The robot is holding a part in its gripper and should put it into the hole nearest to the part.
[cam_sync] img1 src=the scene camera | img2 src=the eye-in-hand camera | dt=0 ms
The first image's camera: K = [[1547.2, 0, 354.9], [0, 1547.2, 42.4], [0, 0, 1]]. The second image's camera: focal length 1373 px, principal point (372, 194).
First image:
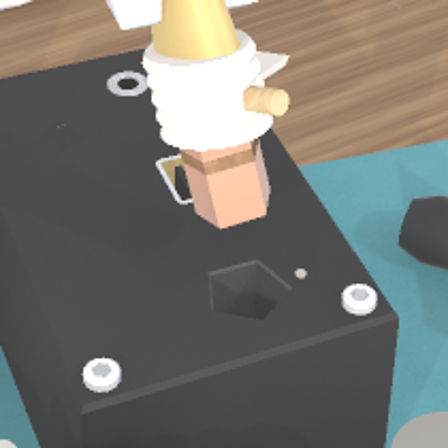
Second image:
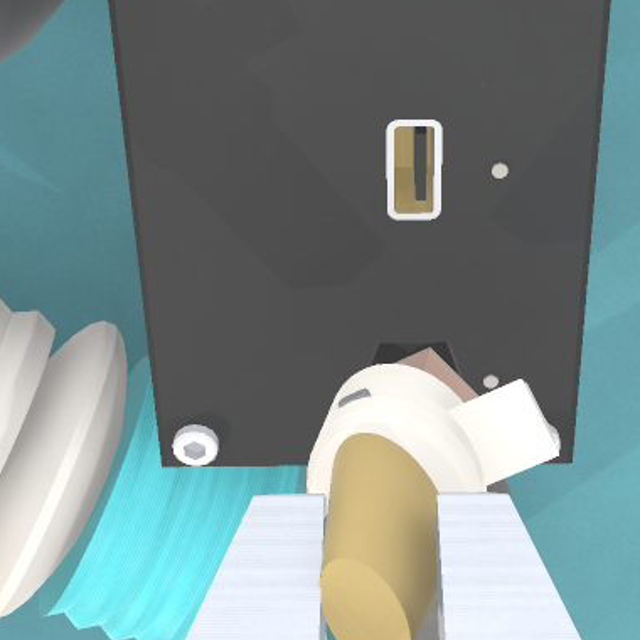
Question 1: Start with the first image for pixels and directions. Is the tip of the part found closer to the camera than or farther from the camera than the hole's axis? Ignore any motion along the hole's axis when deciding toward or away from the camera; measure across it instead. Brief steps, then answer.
The first image: tip at (236, 209), hole at (246, 289)
The second image: tip at (421, 399), hole at (412, 381)
Let g be the gap along the axis, d the offset away from the first image's camera, and s the offset to the right in the first image
s ≈ -2.3 mm
In the first image it looks 14.3 mm out along the axis: 0.72 g + 0.7 d = 14.3
In the second image it looks 2.4 mm out along the axis: 0.62 g - 0.71 d + 0.34 s = 2.4
Solving: g = 13.1 mm, d = 7.0 mm
Final answer: Farther

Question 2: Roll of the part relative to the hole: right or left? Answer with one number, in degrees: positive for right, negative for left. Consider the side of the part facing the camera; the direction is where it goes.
+28

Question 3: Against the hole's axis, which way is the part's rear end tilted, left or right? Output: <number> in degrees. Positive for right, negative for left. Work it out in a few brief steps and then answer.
Tip at (236, 209)
30 mm back along its center line: (199, 57)
If it were straight, that would be at (240, 74)
The difference has a component of 41.9 px left
At about 5.89 px/mm, that's 41.9 / 5.89 = 7.1 mm
Its rear end leans asin(7.1 / 30) = 14° that way, so its tip points right
Final answer: -14

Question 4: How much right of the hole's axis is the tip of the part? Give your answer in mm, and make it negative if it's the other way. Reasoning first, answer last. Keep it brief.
Tip at (236, 209), hole at (246, 289)
Gap along the axis ≈ 13.1 mm
Pushed straight in, it lands at (235, 262)
Its miss has a component of 12.5 px left
Scale that way ≈ 5.49 px/mm
Offset = 12.5 / 5.49 = 2.3 mm
Final answer: -2.3

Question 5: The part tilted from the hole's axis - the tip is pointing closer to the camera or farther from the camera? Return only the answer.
Closer

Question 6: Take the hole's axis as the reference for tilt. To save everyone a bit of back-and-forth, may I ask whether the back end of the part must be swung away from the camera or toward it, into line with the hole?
Toward
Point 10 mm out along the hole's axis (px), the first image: (248, 248)
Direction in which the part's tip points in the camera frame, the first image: [0.19, 0.91, 0.37]
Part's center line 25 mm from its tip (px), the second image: (399, 482)
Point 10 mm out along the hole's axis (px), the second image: (414, 428)
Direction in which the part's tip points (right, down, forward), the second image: [0.13, -0.21, 0.97]
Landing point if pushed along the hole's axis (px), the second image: (418, 337)

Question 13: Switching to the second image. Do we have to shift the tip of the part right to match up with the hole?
No

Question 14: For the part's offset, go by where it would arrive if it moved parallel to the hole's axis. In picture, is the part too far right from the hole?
Yes

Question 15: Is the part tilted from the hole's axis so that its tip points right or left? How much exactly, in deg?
6° right
